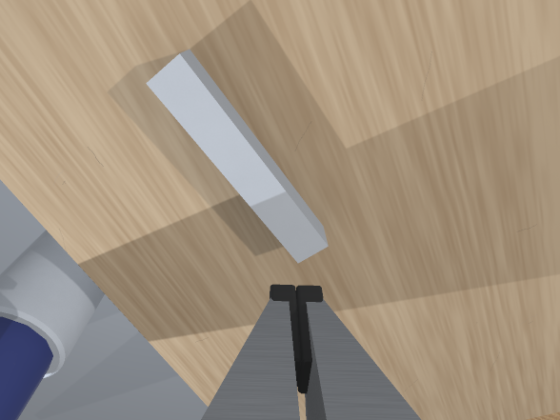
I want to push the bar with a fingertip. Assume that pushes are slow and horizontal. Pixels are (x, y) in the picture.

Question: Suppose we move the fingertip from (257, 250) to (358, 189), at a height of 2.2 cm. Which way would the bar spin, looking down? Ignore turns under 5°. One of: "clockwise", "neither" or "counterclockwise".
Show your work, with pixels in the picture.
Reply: In the picture, it goes mostly right.
The center of mass is at (248, 166). Projected to the push's height, it's at (248, 171).
The push's line passes below the center of mass.
Pushing right, below the center of mass, turns it counterclockwise.
Answer: counterclockwise
